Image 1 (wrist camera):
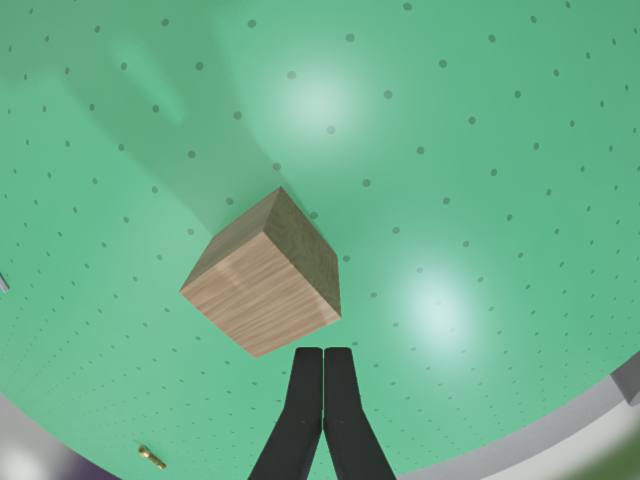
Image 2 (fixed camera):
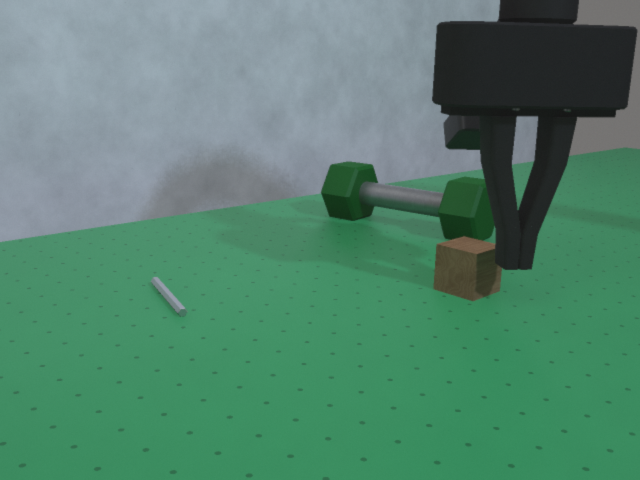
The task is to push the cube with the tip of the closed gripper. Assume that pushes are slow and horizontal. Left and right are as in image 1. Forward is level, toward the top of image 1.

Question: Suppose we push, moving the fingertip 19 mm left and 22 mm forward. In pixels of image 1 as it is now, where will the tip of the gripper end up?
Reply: [266, 320]

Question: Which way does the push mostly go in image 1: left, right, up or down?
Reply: left

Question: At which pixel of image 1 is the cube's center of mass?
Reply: [266, 272]

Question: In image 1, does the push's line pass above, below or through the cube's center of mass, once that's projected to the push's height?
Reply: Below it

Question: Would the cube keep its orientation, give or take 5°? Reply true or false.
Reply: false
